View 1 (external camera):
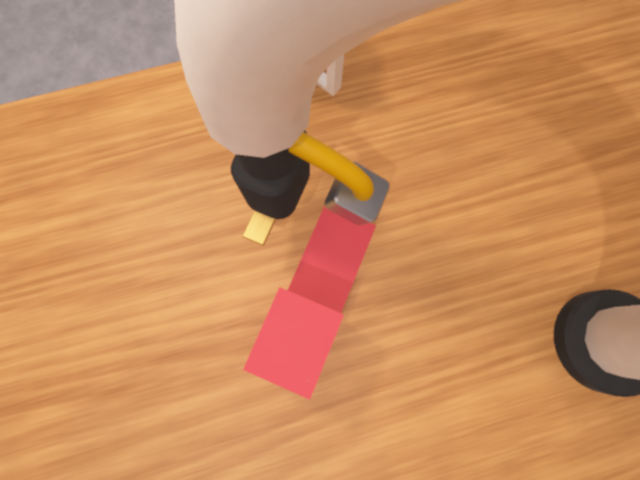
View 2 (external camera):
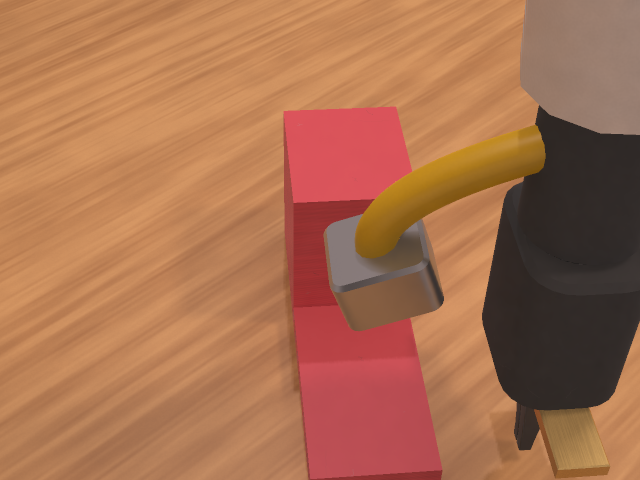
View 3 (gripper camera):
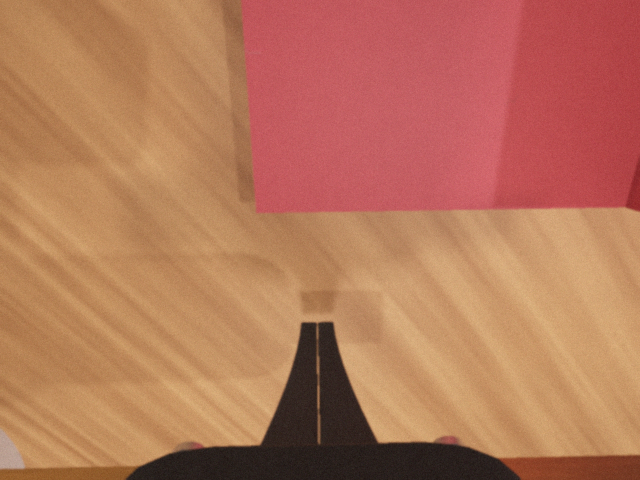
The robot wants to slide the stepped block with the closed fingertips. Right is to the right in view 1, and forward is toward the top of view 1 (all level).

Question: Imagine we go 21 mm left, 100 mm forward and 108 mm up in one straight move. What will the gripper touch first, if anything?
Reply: Nothing
